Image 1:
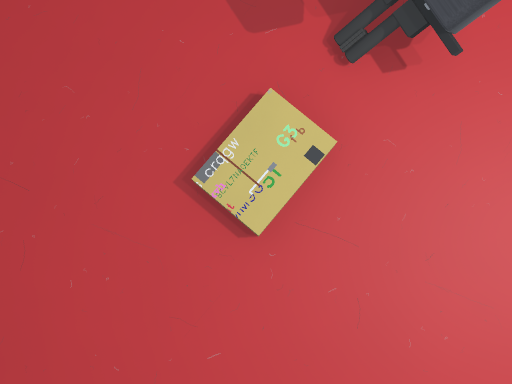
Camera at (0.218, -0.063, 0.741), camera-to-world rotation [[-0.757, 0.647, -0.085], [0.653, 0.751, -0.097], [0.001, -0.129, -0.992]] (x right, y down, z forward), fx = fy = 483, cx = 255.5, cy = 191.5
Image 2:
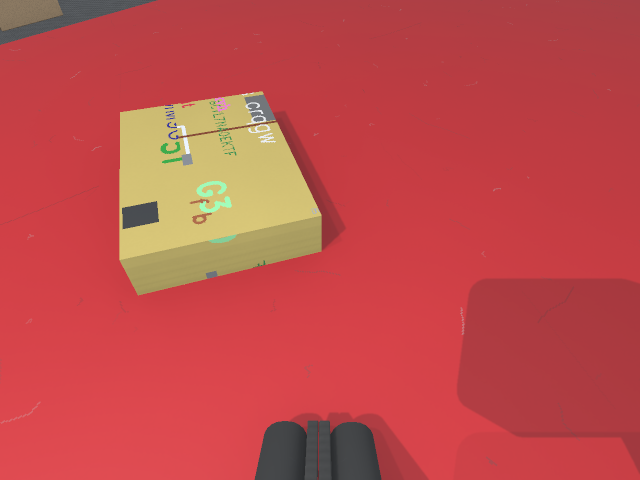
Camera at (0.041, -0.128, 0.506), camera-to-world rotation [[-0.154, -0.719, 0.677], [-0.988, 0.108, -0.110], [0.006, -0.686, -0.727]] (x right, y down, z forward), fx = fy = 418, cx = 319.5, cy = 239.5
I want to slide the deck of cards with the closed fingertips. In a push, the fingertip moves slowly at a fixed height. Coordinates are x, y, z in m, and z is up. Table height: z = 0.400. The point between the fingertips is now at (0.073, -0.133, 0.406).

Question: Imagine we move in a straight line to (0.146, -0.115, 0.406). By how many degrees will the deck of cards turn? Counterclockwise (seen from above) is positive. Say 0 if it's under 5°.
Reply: 0

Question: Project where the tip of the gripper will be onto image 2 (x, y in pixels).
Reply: (233, 224)

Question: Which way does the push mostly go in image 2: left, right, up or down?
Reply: up

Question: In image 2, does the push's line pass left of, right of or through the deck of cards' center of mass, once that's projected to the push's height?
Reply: Through it

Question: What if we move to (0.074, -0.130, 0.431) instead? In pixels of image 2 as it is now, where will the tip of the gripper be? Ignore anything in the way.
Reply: (299, 387)
